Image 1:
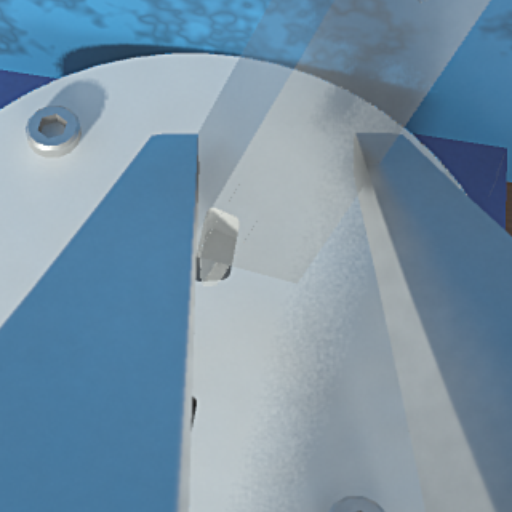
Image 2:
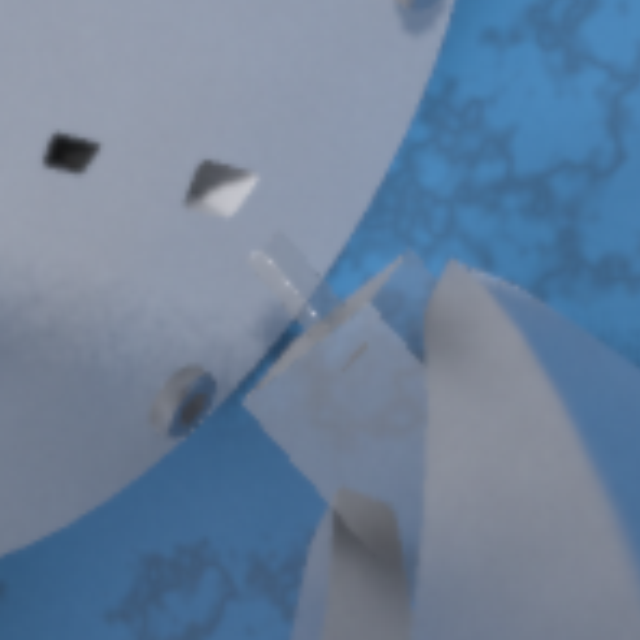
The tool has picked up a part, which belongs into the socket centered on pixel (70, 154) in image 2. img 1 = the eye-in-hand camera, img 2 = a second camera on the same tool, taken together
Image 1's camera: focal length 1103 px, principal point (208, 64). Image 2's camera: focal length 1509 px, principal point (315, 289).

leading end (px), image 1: (207, 270)
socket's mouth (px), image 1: (182, 418)
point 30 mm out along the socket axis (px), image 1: (176, 293)
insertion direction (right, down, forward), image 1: [0.00, 0.60, 0.80]
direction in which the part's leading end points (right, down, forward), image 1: [-0.41, 0.76, 0.51]
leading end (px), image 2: (262, 246)
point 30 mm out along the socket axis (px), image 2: (439, 406)
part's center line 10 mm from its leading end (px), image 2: (355, 353)
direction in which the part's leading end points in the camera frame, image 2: [-0.65, -0.76, -0.06]
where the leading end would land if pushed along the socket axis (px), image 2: (166, 181)
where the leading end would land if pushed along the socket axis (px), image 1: (207, 307)
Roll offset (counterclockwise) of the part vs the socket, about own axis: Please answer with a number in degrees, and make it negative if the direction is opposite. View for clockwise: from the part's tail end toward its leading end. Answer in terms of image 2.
10
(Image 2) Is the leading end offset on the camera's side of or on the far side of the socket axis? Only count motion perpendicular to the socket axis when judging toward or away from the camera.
far side
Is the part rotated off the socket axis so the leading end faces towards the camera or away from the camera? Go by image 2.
towards
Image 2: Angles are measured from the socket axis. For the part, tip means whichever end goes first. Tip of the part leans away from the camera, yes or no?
No
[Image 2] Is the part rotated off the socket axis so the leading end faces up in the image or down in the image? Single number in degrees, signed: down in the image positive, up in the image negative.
-15
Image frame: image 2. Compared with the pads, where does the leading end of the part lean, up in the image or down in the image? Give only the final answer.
up
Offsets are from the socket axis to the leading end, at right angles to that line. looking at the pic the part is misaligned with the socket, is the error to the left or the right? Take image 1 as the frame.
to the right
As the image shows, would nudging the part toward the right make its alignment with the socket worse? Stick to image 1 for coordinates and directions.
Yes
